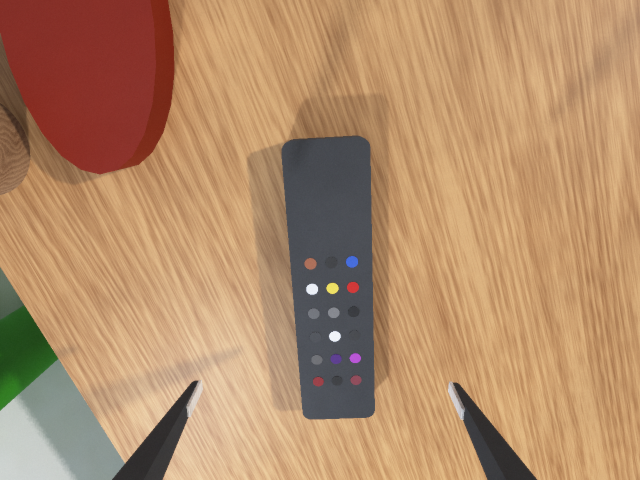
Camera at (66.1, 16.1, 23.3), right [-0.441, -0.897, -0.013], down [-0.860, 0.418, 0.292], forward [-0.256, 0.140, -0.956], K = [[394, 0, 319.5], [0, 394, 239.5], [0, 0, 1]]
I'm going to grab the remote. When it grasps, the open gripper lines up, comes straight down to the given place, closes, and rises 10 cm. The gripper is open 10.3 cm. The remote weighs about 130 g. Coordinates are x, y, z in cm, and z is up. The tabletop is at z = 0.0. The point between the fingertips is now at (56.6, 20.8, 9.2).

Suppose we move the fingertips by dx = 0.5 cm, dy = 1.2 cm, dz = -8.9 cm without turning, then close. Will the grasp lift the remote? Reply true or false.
true

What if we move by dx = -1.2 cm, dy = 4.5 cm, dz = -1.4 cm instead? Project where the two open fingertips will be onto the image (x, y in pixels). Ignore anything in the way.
(143, 418) and (357, 420)

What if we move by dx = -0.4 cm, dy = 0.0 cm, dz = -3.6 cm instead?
(227, 344) and (429, 346)

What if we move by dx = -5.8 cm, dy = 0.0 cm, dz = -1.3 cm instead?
(272, 458) and (483, 460)

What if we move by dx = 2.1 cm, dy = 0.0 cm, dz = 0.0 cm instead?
(175, 344) and (429, 345)

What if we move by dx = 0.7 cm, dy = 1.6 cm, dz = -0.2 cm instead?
(165, 383) and (406, 384)

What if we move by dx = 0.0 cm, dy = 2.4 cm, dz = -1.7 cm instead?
(170, 379) and (390, 381)

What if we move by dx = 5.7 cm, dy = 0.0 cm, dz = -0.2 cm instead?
(128, 268) and (393, 269)
